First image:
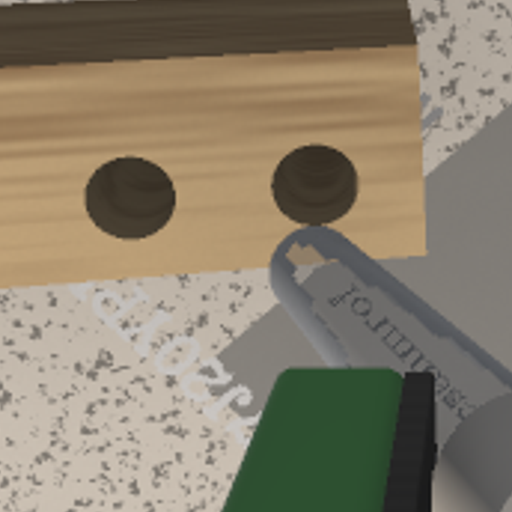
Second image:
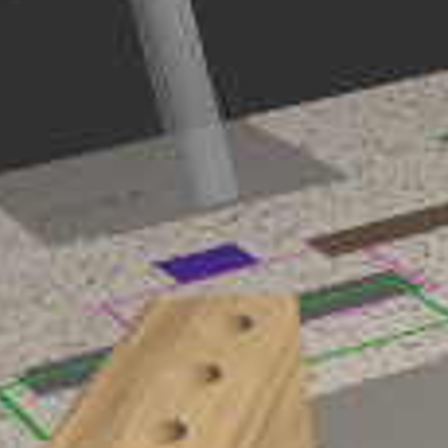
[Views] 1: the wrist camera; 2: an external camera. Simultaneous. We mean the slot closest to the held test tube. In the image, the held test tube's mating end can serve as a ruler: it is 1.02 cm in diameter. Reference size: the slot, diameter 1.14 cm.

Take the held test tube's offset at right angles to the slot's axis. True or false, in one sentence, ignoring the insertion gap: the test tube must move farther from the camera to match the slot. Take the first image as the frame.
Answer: False, it must not move farther from the camera.
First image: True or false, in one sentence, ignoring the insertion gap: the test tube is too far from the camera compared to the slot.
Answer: True, it is too far from the camera.
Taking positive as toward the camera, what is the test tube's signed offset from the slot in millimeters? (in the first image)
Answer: -1 mm
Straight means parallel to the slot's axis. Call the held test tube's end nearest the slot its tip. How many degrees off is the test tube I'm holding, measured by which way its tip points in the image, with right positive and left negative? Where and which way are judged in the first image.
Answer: -11°
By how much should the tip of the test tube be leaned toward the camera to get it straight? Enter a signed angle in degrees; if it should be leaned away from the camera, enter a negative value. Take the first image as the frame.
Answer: 13°
